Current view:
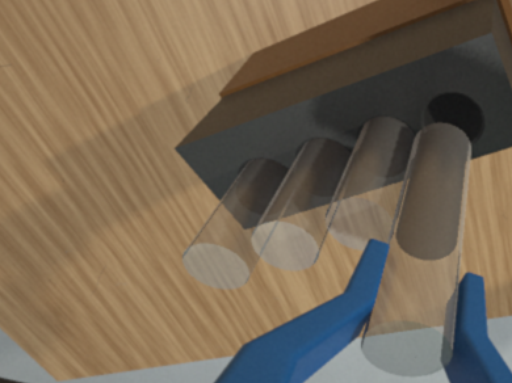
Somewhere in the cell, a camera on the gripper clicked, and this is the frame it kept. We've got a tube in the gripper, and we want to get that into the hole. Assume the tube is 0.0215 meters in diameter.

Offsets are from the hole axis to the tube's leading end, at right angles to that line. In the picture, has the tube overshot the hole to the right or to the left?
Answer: It has overshot to the left.
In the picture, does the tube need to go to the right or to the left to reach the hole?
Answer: It needs to go to the right.
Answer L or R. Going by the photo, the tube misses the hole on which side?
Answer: L
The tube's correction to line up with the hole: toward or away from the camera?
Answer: Toward
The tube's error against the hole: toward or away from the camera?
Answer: Away
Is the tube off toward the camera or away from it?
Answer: away
